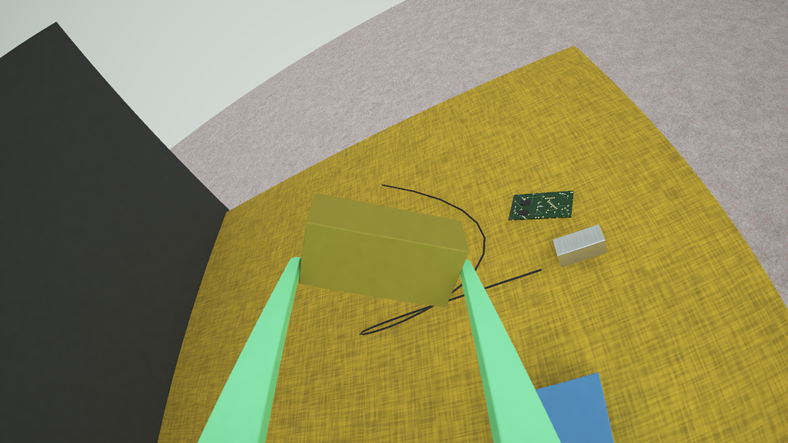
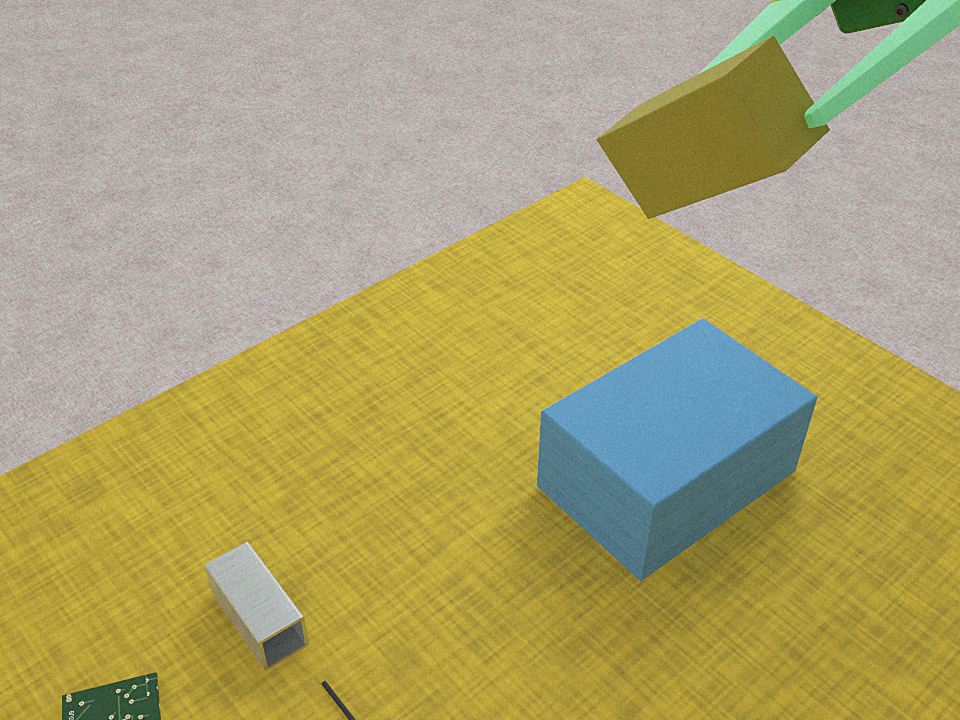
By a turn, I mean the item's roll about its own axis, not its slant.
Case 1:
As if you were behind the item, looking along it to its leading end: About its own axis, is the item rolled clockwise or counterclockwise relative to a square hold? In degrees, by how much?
clockwise, 12 deg
